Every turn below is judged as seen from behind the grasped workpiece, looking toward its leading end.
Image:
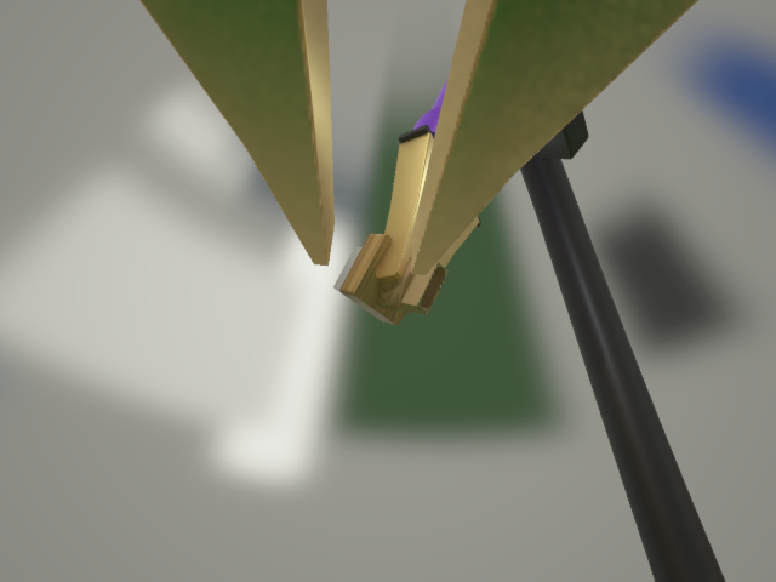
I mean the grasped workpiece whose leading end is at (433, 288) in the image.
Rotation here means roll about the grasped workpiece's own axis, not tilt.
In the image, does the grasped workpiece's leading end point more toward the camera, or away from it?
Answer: Toward
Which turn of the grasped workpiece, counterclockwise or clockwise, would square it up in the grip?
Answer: Counterclockwise
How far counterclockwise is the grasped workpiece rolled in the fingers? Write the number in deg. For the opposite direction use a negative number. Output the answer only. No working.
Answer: -12
